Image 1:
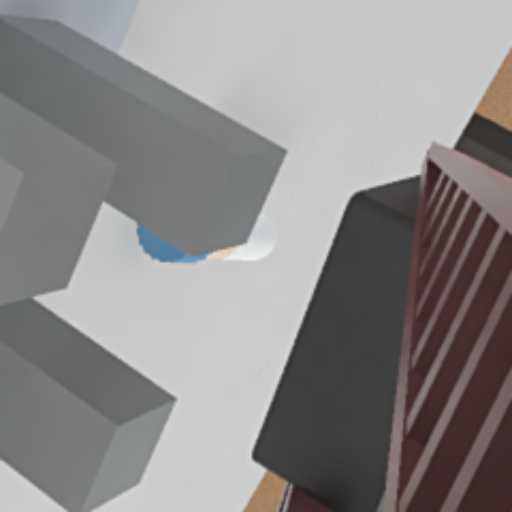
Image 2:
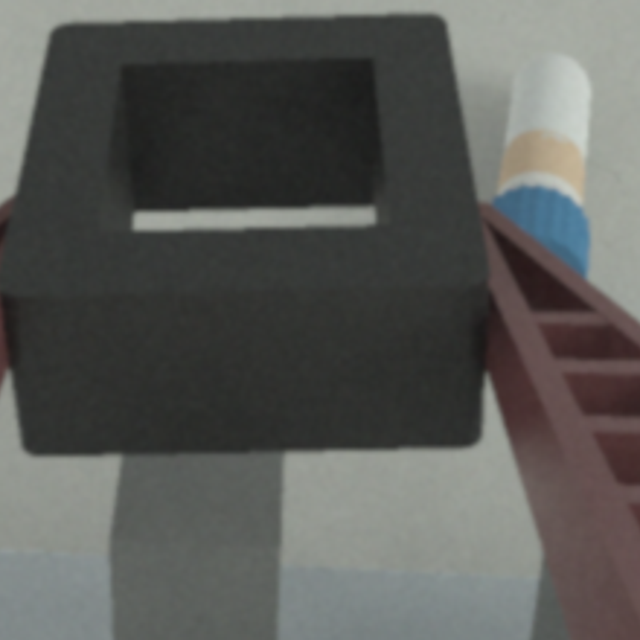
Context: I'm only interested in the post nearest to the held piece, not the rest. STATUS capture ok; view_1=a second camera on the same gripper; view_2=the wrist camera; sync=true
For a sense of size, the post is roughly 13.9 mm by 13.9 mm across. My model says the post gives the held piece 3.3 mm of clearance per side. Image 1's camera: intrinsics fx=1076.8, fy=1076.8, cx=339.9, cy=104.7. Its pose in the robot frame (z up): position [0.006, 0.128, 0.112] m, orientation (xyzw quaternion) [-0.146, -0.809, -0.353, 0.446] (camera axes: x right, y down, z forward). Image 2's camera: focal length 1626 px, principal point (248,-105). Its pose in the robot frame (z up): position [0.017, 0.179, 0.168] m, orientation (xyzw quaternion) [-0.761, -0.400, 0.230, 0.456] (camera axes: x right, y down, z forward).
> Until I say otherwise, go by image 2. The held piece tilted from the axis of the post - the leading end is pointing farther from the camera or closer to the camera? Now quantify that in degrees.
0 degrees
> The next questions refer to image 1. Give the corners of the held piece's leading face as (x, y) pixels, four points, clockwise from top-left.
(350,191), (451,164), (363,382), (246,463)
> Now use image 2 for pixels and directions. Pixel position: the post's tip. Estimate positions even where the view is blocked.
(201,476)
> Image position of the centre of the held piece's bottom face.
(253,293)
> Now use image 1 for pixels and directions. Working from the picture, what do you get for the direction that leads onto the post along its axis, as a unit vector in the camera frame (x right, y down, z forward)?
[-0.83, -0.44, 0.35]
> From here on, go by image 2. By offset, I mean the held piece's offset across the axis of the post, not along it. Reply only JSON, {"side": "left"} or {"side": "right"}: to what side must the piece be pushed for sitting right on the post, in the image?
{"side": "left"}
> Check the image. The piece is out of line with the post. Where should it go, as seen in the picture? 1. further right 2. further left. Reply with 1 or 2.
2
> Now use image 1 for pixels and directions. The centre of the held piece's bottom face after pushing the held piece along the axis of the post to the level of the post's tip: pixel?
(238,227)
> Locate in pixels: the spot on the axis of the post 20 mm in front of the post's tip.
(375,281)
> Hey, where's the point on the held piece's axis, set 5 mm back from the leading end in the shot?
(393,319)
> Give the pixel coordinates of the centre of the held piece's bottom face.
(358,300)
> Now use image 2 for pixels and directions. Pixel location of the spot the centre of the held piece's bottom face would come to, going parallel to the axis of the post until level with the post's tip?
(249,456)
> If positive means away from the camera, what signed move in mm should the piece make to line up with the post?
-2 mm
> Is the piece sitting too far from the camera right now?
Yes
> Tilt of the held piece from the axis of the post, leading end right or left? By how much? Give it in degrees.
3 degrees right
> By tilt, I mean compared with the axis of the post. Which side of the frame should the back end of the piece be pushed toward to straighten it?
Right
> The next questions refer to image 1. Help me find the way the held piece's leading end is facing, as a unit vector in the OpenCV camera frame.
[-0.84, -0.39, 0.37]
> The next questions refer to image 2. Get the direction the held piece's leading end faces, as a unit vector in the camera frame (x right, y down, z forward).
[0.04, 0.88, 0.48]
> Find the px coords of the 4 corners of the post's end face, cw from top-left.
(128,410), (285,417), (280,548), (108,540)
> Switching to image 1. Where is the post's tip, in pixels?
(241,201)
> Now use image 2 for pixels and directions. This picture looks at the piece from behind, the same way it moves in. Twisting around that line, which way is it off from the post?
Counterclockwise.
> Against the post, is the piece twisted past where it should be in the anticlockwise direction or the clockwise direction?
anticlockwise
